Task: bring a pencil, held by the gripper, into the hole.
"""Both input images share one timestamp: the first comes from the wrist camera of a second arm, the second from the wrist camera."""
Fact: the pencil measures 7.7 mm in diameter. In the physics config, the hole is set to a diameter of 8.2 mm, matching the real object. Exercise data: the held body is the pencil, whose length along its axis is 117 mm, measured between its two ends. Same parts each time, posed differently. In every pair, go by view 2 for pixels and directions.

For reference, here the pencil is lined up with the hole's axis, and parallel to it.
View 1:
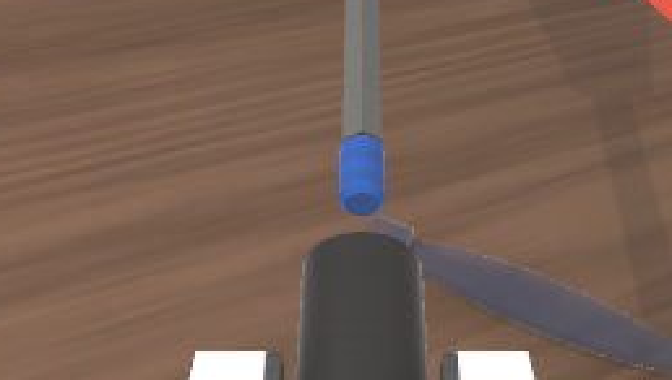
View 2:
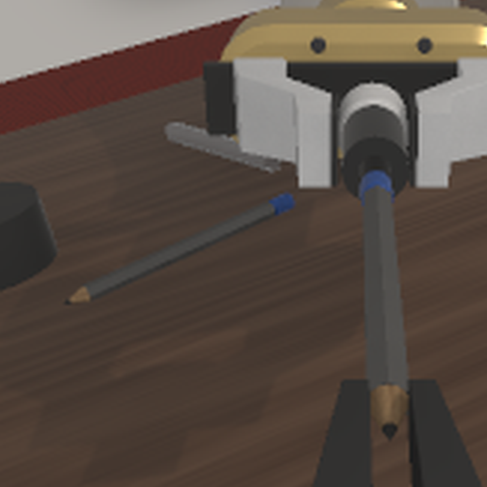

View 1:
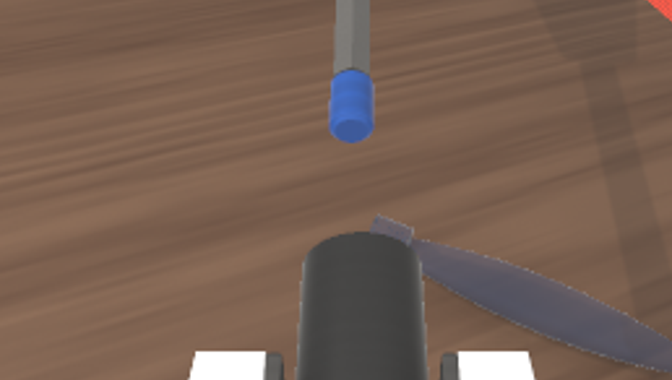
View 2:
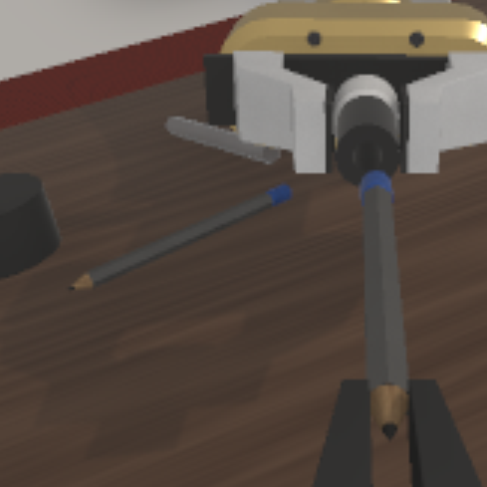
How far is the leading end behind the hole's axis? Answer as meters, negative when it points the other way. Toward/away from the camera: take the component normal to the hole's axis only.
-0.0006
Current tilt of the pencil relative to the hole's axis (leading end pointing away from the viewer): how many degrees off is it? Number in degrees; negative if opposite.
0
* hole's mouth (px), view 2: x=367, y=156
